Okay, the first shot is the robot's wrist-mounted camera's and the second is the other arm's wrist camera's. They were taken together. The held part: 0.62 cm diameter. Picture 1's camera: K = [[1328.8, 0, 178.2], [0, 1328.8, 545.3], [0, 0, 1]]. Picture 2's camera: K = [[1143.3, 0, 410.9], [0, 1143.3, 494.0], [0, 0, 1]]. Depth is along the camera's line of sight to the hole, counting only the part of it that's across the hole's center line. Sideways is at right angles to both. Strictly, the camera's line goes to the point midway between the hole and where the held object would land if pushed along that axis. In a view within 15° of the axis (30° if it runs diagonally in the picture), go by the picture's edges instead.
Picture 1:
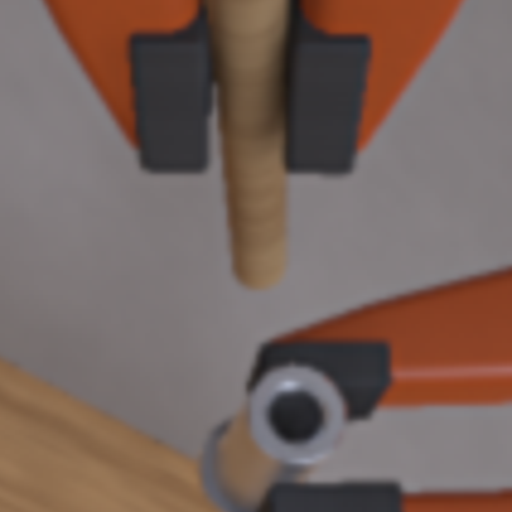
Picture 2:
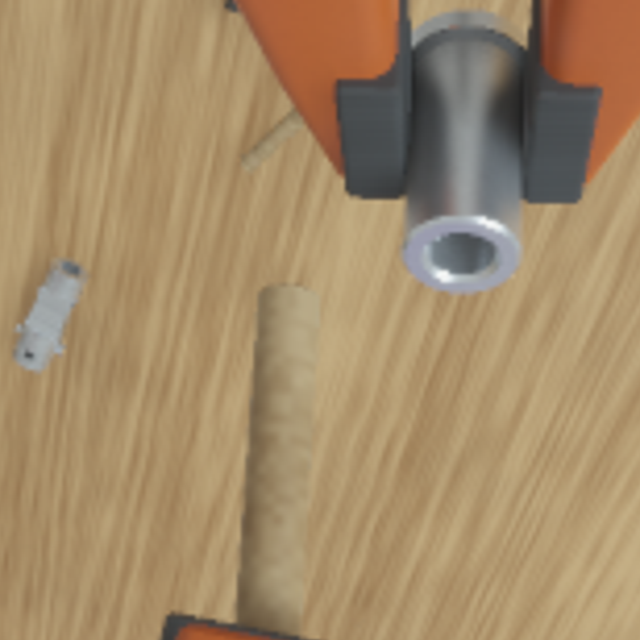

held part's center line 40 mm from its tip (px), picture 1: (249, 75)

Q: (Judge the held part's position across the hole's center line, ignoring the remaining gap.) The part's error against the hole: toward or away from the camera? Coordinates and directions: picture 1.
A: Away
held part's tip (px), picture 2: (289, 295)
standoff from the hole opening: 2.1 mm
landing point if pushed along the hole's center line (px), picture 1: (255, 273)
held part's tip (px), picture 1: (259, 265)

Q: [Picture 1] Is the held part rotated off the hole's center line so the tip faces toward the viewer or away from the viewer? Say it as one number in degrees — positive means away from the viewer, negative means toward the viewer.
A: 8

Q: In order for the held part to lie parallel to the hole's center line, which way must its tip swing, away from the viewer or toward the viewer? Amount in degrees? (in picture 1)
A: toward, 8°

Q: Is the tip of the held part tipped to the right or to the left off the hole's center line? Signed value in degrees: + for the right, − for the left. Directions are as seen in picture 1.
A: 11
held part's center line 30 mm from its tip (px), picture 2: (269, 596)
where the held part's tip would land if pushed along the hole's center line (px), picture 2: (291, 278)
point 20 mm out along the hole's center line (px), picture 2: (454, 440)
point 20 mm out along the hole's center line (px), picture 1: (344, 351)
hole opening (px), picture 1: (297, 413)
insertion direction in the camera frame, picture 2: [0.05, -0.89, 0.45]
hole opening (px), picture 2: (461, 258)

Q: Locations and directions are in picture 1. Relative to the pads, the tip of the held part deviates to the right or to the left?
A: right

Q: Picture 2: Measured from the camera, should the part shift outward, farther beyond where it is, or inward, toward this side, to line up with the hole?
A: Inward

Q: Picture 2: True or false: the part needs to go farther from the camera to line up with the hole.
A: False
